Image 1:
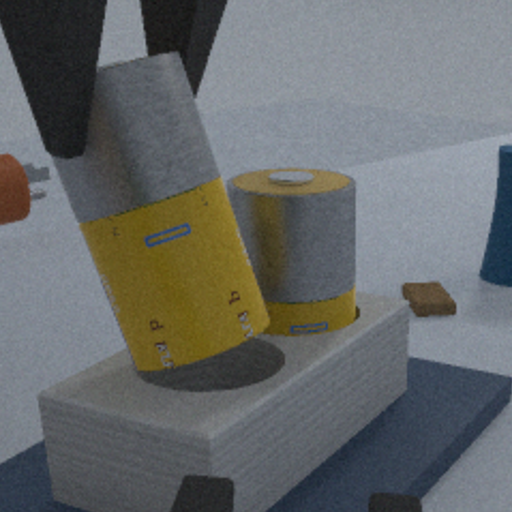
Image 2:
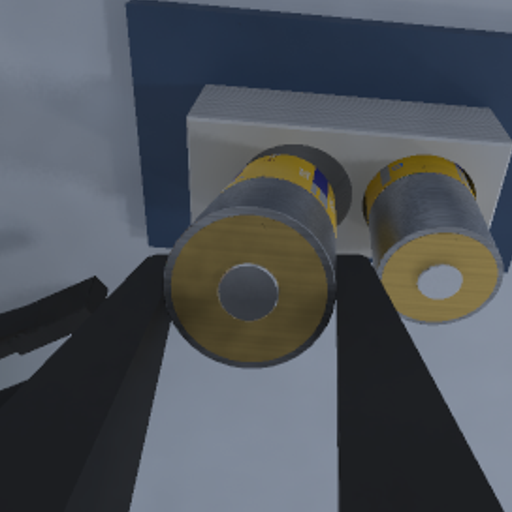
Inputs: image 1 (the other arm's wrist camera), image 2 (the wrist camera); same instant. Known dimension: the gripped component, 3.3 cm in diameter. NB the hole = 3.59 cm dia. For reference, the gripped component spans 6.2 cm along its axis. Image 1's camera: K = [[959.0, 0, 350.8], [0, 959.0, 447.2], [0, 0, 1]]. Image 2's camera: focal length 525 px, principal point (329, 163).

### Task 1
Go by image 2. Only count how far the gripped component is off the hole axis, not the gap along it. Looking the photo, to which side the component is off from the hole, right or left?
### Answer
Left
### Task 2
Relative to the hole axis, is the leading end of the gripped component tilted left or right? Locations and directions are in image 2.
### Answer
right
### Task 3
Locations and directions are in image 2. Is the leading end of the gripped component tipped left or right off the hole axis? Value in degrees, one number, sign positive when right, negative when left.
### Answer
3
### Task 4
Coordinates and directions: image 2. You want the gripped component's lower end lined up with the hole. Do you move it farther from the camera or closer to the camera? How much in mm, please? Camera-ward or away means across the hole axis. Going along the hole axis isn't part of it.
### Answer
closer, 1.4 mm
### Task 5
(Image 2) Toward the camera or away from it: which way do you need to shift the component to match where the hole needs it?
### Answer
Toward
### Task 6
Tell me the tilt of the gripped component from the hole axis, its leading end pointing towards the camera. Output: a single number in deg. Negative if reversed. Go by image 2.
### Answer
-18
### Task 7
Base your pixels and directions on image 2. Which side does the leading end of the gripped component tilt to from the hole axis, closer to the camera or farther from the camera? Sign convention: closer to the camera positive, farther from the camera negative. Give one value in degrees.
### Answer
-18
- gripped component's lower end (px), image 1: (203, 344)
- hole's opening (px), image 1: (210, 360)
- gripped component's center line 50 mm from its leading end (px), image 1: (123, 127)
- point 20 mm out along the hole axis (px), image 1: (204, 279)
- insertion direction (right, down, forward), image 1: [-0.01, 0.89, 0.46]
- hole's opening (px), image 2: (295, 195)
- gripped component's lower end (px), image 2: (281, 207)
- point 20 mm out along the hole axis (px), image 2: (290, 233)
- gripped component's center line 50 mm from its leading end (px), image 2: (257, 269)
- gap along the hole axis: 5.7 mm
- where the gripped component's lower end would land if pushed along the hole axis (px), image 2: (282, 197)
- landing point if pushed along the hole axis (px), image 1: (205, 367)
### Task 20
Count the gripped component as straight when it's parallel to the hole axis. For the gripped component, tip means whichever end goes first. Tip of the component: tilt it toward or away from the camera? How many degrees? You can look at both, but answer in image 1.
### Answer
Away, 10°
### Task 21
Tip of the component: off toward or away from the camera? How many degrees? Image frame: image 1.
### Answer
Toward, 10°
